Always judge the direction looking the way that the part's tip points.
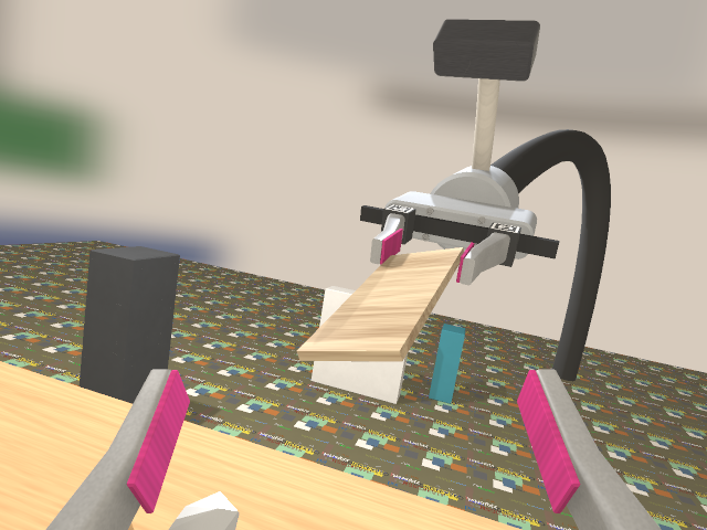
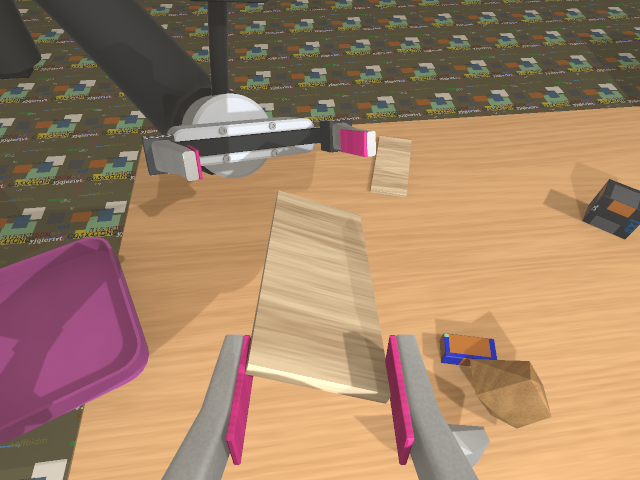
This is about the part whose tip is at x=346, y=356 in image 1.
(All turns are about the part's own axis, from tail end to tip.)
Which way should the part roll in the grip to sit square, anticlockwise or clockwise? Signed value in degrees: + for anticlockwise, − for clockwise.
19

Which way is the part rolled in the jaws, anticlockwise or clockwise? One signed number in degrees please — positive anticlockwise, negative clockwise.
-19
